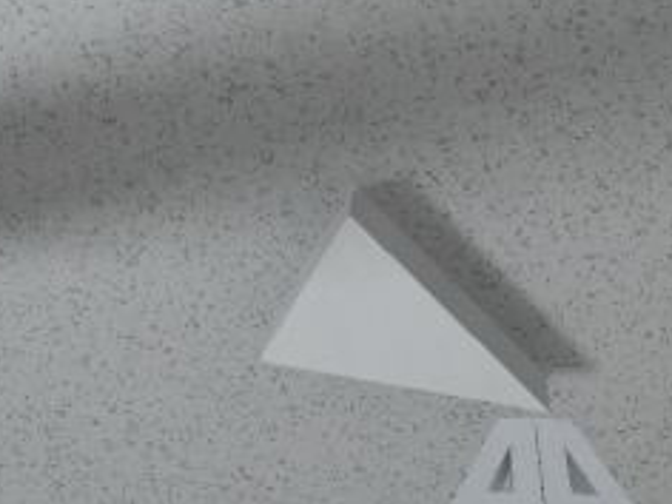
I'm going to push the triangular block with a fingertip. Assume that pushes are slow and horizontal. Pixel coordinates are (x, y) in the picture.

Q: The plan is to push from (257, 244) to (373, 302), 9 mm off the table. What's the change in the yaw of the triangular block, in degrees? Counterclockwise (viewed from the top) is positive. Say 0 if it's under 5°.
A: 0
